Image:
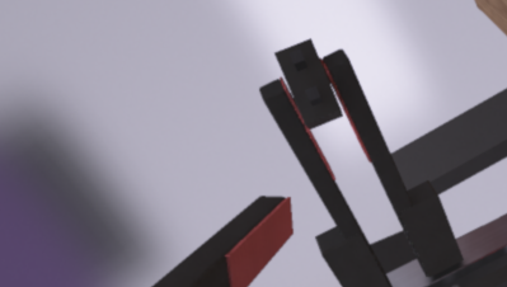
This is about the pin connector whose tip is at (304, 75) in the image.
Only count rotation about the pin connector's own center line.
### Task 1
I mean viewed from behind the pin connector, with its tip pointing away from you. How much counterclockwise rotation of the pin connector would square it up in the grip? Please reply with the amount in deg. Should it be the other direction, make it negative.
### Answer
-3.8
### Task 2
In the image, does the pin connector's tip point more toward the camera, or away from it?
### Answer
Toward
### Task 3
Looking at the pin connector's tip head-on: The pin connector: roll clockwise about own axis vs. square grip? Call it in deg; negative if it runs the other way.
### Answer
3.8
